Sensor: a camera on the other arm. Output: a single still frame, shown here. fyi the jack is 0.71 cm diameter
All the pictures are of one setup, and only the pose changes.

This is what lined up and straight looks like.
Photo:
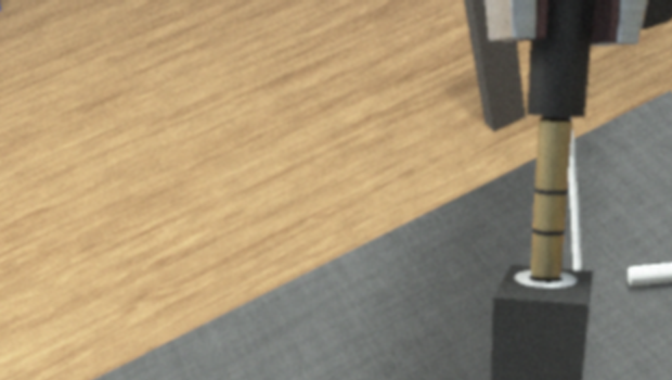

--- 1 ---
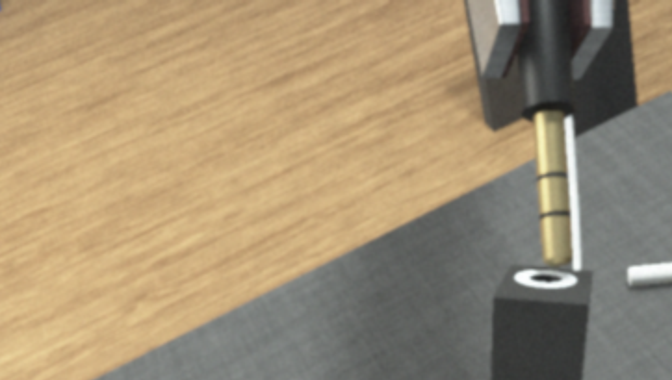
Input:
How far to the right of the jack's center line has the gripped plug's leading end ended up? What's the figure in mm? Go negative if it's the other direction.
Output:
2.4
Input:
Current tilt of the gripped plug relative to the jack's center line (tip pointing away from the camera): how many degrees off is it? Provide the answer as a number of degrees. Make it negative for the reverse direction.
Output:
-24
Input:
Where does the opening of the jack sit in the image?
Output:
(545, 278)
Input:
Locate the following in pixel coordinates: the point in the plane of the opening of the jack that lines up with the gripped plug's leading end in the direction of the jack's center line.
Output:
(557, 278)
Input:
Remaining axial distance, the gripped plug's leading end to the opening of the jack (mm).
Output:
2.8 mm

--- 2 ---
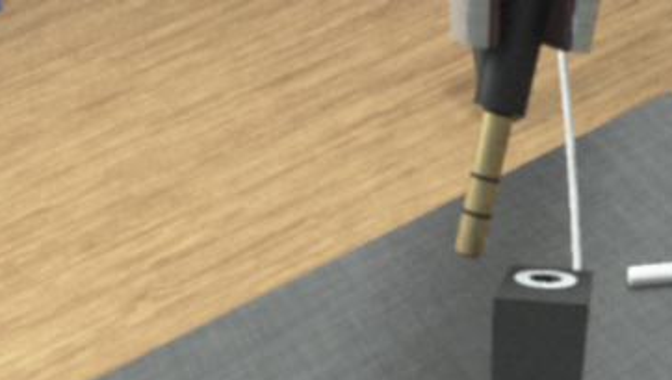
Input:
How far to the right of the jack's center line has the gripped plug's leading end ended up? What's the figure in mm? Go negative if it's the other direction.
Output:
-16.7
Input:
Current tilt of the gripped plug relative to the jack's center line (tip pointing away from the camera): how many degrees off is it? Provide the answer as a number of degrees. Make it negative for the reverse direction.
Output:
-1
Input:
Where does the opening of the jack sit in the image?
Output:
(545, 278)
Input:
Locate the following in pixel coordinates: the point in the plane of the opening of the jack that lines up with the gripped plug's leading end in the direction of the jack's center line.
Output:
(468, 258)
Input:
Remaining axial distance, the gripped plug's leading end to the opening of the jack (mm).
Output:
0.6 mm

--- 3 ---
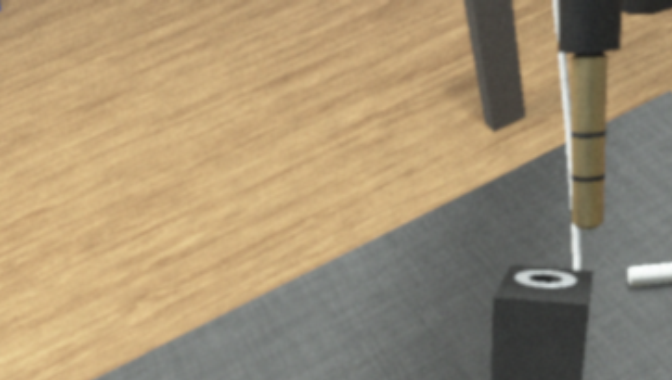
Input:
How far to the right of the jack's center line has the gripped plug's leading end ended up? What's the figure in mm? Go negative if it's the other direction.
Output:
7.6
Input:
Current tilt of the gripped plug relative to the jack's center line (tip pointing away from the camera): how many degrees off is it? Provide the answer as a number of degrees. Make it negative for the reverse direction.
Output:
5
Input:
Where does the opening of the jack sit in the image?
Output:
(545, 278)
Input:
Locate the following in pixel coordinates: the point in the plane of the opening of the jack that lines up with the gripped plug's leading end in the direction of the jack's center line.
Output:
(582, 280)
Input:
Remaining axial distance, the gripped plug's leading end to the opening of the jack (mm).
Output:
10.7 mm

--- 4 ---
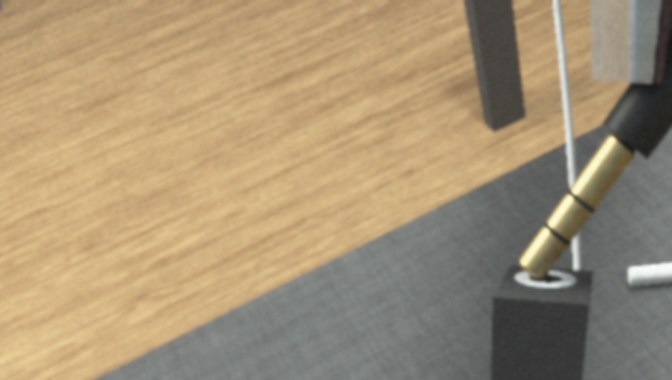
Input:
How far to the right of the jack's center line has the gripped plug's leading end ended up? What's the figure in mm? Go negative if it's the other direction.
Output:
-3.4
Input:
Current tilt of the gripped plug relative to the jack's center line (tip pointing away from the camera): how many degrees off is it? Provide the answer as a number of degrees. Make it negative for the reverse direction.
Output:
-2
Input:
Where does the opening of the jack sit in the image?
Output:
(545, 278)
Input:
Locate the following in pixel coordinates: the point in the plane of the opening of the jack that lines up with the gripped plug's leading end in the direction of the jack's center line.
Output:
(529, 279)
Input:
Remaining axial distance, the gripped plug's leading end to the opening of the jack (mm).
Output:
1.4 mm

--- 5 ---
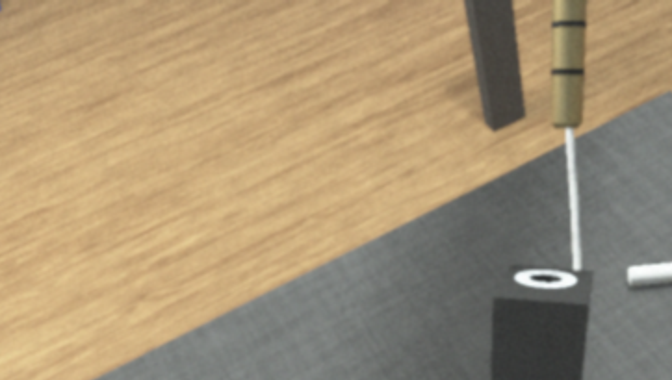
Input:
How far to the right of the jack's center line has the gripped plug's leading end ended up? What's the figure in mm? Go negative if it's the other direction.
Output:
2.1
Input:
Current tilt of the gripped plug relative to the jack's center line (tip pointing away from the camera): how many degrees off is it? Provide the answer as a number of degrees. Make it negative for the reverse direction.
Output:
-1
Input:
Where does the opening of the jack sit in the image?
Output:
(545, 278)
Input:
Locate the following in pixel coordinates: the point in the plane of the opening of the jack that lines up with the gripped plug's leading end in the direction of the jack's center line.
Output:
(556, 270)
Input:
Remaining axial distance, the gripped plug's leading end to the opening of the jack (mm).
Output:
27.7 mm

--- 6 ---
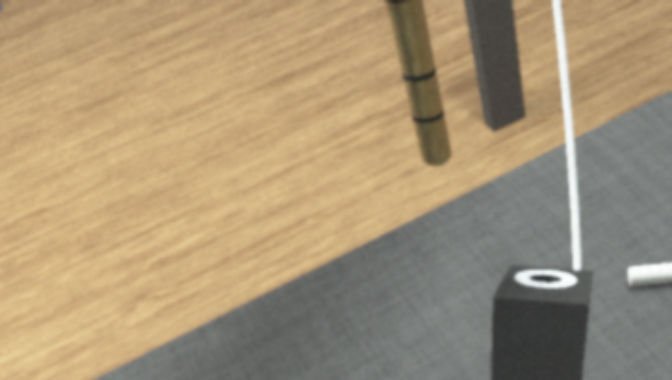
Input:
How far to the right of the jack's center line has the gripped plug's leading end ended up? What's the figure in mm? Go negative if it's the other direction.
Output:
-22.6
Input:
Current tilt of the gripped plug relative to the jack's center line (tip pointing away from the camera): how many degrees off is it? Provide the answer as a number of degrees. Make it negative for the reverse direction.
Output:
20
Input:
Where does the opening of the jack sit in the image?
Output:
(545, 278)
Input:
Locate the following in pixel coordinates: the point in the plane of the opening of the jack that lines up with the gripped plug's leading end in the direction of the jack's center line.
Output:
(439, 261)
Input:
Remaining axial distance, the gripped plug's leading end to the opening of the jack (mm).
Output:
20.3 mm

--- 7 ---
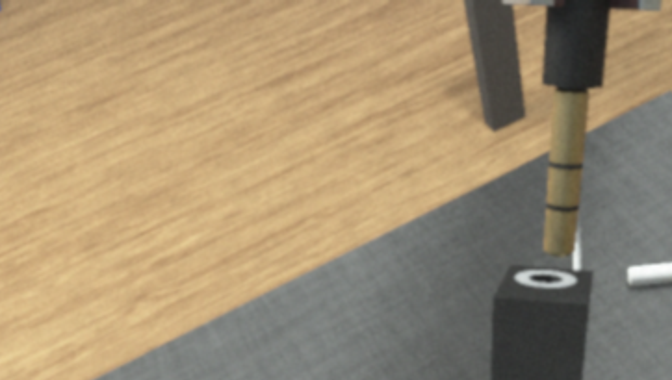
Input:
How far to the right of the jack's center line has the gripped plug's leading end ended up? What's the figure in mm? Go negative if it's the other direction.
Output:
2.4
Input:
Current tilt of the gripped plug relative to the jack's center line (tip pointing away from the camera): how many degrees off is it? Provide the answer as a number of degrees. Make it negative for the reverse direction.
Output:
4
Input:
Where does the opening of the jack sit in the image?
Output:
(545, 278)
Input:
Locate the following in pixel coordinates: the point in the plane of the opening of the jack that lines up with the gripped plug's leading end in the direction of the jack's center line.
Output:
(557, 279)
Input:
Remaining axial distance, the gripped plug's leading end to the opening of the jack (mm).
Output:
5.2 mm
